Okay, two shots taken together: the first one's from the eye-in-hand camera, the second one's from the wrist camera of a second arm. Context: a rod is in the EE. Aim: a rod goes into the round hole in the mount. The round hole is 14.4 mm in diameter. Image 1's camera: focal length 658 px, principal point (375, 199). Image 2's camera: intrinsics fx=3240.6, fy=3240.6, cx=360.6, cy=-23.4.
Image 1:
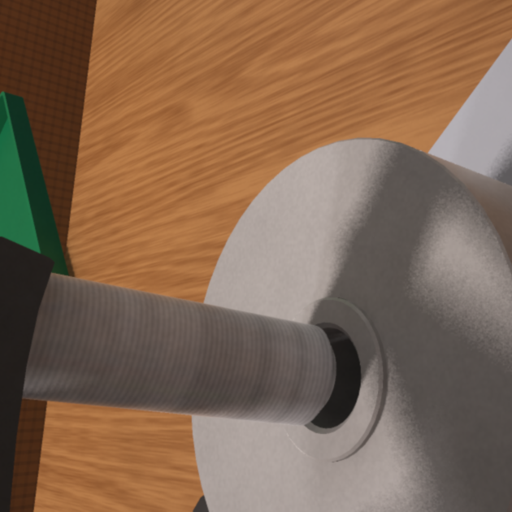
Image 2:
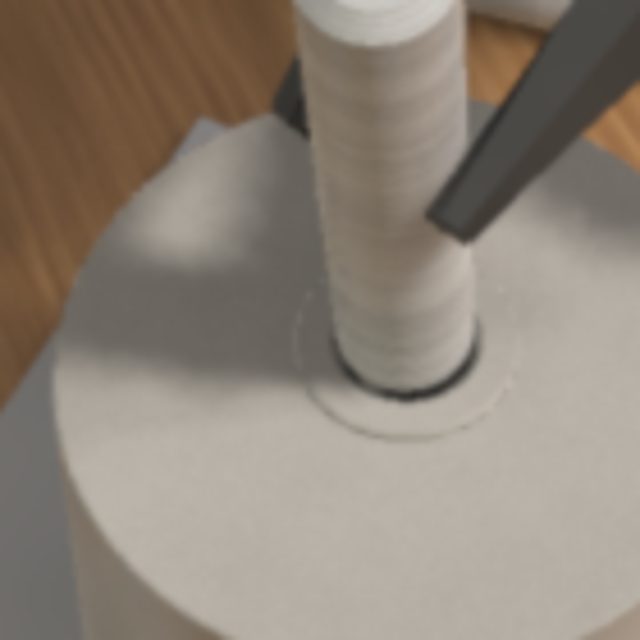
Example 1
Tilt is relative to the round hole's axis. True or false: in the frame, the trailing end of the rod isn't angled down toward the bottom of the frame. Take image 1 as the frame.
True
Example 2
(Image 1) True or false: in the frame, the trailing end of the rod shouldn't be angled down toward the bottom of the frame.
False
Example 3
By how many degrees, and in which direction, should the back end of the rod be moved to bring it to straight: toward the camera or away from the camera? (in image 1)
9.7°, toward the camera
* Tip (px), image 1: (316, 376)
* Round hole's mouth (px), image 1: (322, 377)
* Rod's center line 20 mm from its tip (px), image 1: (185, 356)
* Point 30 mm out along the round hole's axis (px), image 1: (128, 374)
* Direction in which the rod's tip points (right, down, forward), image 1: [0.79, 0.27, 0.55]
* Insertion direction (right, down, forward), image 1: [0.69, 0.20, 0.70]
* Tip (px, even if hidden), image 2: (405, 333)
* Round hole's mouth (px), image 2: (406, 338)
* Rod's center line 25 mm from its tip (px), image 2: (397, 231)
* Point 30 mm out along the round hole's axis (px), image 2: (408, 161)
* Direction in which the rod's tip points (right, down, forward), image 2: [0.04, 0.49, 0.87]
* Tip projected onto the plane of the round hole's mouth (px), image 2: (405, 339)
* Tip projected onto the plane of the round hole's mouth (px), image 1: (322, 376)
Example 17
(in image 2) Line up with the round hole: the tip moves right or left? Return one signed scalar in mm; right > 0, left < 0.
0
